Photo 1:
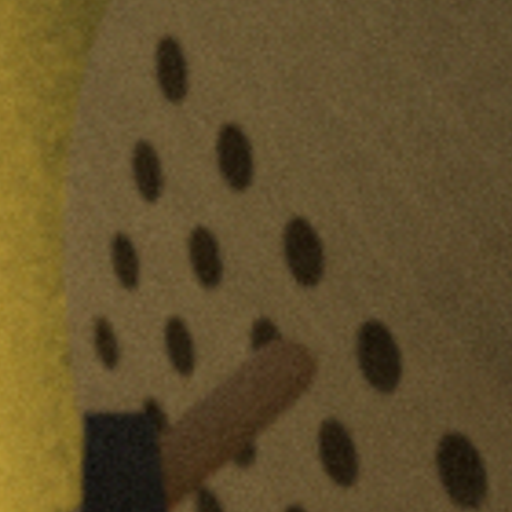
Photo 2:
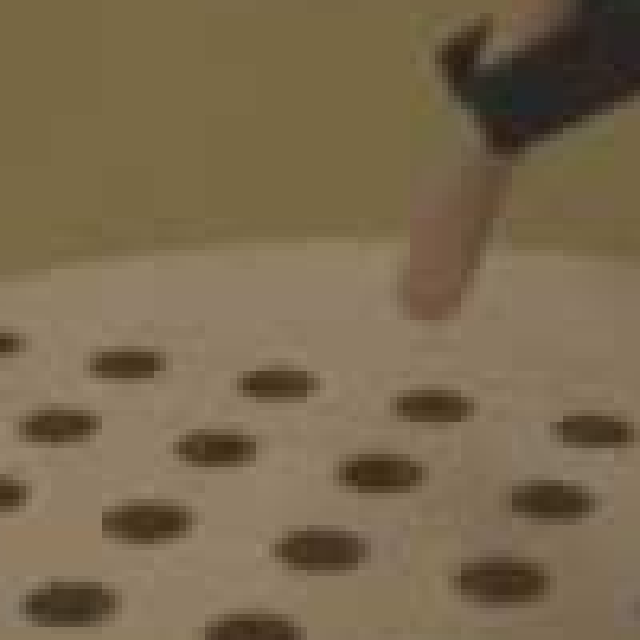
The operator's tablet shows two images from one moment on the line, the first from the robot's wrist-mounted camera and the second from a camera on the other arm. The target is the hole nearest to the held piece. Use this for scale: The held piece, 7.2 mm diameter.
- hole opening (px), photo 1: (378, 357)
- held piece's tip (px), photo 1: (304, 351)
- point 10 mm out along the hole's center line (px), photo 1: (305, 376)
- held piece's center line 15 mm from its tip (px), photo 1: (215, 429)
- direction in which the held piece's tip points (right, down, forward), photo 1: [0.71, -0.60, 0.36]
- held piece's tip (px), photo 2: (420, 315)
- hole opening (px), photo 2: (433, 406)
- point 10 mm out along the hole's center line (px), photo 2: (434, 319)
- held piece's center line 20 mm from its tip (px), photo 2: (478, 166)
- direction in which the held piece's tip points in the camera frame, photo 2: [-0.18, 0.64, 0.75]
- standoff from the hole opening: 9.4 mm
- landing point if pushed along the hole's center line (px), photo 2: (420, 397)
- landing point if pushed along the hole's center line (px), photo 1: (374, 333)
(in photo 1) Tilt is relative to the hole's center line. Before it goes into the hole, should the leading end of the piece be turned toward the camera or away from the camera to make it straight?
toward
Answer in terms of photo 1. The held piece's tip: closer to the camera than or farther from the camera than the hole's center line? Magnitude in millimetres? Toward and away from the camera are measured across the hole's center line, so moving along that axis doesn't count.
0.4 mm closer
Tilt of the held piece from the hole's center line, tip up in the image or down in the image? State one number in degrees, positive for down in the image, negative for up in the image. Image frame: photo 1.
-23
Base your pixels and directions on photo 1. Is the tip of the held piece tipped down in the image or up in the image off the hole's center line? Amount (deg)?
23 degrees up
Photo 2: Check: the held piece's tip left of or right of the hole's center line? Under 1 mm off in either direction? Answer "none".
left
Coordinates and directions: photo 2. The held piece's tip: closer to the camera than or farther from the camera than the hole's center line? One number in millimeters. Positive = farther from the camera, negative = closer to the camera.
2.5
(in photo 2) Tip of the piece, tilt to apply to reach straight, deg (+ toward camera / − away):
16°
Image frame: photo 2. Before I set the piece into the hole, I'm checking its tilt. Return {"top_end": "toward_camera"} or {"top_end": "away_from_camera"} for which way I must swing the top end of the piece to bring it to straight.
{"top_end": "away_from_camera"}
